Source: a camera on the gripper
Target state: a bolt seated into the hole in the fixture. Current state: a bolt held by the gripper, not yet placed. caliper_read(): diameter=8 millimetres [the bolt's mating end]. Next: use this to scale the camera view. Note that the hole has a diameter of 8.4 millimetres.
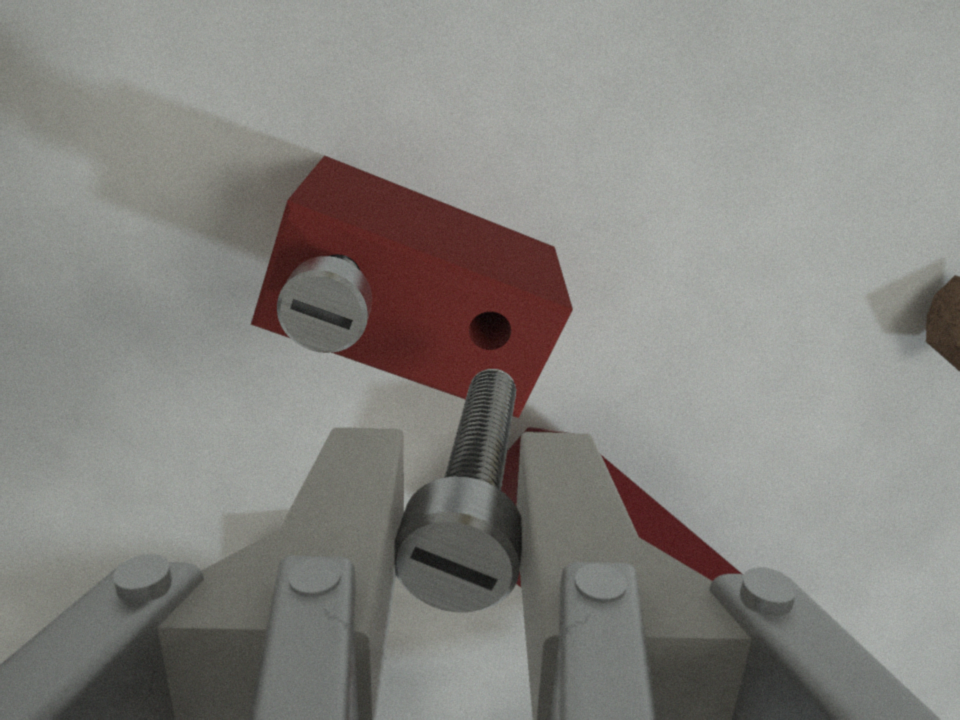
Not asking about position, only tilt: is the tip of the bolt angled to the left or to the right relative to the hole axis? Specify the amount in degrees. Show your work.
Tip at (493, 388)
30 mm back along its center line: (469, 497)
If it were straight, that would be at (497, 500)
The difference has a component of 28.4 px to the left
At about 7.57 px/mm, that's 28.4 / 7.57 = 3.8 mm
Its tail end leans asin(3.8 / 30) = 7° that way, so its tip points to the right
=> right, 7°
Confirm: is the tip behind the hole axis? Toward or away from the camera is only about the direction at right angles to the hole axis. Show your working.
Tip at (493, 388), hole at (490, 330)
Gap along the axis ≈ 24.3 mm
Pushed straight in, it lands at (490, 327)
Its miss has a component of 3.3 px toward the viewer
Scale that way ≈ 4.62 px/mm
Offset = 3.3 / 4.62 = 0.7 mm
=> no
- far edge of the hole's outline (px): (490, 350)
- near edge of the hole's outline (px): (489, 311)
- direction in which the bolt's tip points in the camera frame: [0.12, -0.45, 0.89]
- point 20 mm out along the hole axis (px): (492, 379)
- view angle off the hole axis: 25°
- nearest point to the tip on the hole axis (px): (492, 392)
